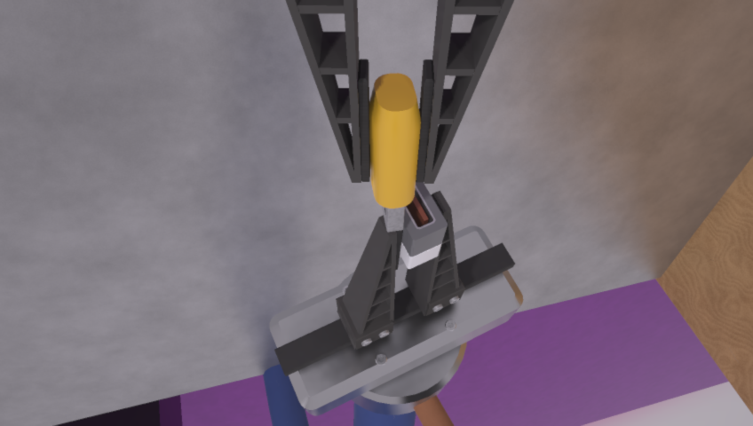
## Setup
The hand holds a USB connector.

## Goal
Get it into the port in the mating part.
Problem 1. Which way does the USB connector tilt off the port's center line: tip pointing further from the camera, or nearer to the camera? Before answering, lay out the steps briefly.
If it were straight, the USB connector would be seen about 25° from end-on
It's seen about 35° from end-on
Its rear end leans 35 - 25 = 10° further from the camera, so its tip points nearer to the camera
Final answer: Nearer
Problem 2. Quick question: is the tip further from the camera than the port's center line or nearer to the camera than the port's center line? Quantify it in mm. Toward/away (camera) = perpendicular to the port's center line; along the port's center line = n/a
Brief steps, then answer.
Tip at (391, 213), port at (415, 206)
Gap along the axis ≈ 1.2 mm
Pushed straight in, it lands at (391, 215)
Its miss has a component of 12.3 px nearer to the camera
Scale that way ≈ 3.24 px/mm
Offset = 12.3 / 3.24 = 3.8 mm
Final answer: Nearer, 3.8 mm
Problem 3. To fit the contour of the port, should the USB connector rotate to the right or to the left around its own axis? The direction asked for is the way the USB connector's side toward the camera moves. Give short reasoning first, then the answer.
Across its tip, its midline runs from (383, 214) to (399, 212)
Matched to the port, that would run from (384, 216) to (398, 210)
So it's rolled about 16° to the left
Final answer: Right
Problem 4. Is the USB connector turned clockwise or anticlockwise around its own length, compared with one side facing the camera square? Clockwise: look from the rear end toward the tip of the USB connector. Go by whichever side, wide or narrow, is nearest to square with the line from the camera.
Anticlockwise
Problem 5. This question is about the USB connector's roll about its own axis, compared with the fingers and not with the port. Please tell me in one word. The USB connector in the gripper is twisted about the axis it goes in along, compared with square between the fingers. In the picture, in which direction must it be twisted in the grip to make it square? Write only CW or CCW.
CW
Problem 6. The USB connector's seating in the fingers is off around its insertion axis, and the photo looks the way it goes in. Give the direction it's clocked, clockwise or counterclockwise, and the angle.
counterclockwise, 11°
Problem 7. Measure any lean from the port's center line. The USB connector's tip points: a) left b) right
b
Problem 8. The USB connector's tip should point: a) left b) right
a
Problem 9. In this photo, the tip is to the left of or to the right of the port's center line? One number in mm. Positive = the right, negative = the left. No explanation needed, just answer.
-6.4
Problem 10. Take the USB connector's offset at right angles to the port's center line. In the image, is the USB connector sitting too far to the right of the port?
No
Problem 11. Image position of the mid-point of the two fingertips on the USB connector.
(392, 172)
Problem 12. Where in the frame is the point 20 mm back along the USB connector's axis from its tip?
(392, 167)
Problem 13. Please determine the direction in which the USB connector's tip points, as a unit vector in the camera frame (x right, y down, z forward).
[0.00, 0.57, 0.82]
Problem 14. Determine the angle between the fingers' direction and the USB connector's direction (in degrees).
0°
